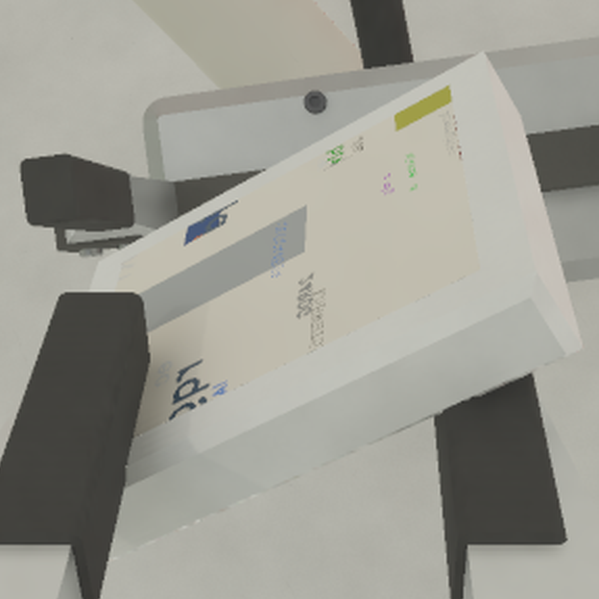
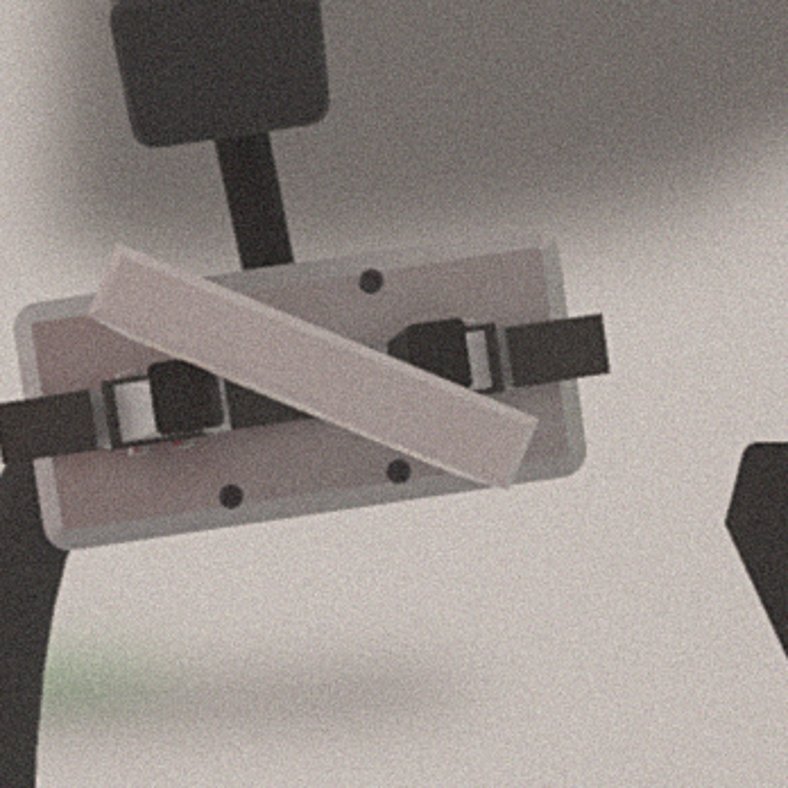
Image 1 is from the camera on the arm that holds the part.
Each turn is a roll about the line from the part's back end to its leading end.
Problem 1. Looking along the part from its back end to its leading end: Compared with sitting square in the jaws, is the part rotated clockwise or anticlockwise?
Anticlockwise

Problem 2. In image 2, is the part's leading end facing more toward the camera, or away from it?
Toward

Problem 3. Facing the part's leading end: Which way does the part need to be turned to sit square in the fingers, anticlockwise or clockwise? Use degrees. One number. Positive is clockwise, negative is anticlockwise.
-31

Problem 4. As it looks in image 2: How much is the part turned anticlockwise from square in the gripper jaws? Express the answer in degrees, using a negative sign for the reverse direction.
-31
